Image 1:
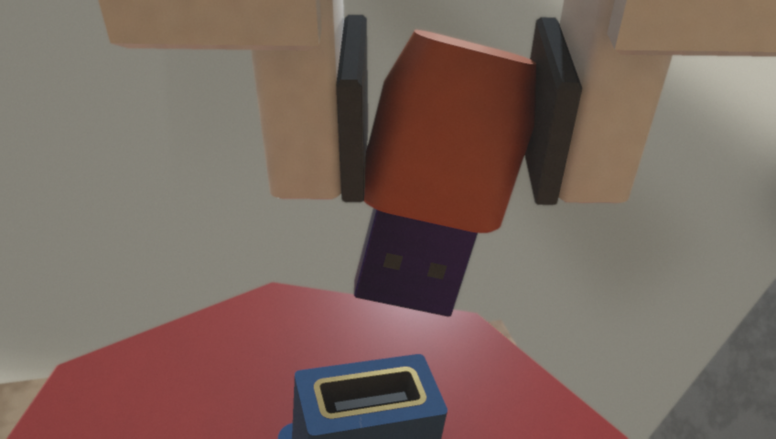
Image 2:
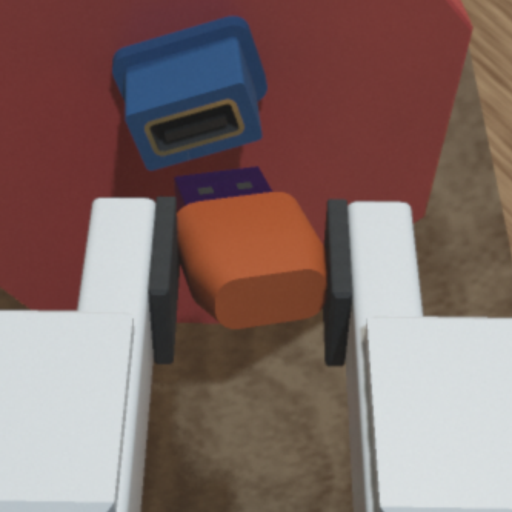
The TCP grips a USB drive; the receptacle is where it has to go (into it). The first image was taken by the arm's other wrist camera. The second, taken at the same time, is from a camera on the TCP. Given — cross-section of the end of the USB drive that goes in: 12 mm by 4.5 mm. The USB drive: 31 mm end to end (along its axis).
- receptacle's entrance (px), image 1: (370, 391)
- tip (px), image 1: (401, 299)
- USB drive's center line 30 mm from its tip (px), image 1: (472, 56)
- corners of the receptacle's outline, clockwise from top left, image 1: (318, 383), (410, 370), (422, 399), (326, 414)
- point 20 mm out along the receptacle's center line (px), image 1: (385, 273)
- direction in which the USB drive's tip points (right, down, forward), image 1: [-0.25, 0.91, 0.35]
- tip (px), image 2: (217, 185)
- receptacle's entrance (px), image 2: (194, 127)
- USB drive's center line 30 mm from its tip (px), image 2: (269, 294)
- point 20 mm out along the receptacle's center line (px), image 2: (201, 213)
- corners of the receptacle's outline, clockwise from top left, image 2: (148, 126), (230, 102), (240, 129), (159, 152)
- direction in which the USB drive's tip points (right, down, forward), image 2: [-0.22, -0.41, 0.89]
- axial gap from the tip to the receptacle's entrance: 15.3 mm
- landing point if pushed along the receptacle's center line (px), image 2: (210, 121)
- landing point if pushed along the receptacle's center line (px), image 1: (388, 386)
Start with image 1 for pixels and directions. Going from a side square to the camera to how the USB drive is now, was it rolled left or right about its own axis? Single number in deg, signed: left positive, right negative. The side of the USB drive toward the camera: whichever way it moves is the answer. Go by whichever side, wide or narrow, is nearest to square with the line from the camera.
-10.5
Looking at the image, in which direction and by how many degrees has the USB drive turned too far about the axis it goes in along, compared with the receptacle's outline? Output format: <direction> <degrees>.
clockwise 16.4
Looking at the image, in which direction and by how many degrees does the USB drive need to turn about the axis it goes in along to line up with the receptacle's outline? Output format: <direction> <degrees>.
counterclockwise 16.4
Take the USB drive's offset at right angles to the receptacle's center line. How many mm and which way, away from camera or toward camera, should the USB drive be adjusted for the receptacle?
1.3 mm toward the camera.
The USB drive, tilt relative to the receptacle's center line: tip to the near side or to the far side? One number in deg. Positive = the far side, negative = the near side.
-13.3
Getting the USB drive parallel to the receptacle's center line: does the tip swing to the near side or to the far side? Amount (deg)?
far side, 13.3°
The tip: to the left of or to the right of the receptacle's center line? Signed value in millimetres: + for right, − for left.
2.3
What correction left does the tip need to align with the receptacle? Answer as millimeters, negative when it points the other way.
2.3
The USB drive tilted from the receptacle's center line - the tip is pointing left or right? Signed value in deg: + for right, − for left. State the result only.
-7.2
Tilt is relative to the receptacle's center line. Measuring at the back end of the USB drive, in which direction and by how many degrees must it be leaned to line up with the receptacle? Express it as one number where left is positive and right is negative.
+7.2°
